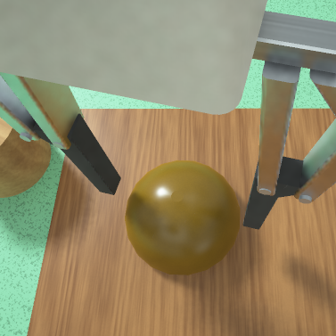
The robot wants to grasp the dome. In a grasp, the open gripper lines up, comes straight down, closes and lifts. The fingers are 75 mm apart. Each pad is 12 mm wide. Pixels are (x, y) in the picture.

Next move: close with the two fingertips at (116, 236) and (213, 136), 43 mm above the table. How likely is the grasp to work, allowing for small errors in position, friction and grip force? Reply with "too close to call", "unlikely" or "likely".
unlikely
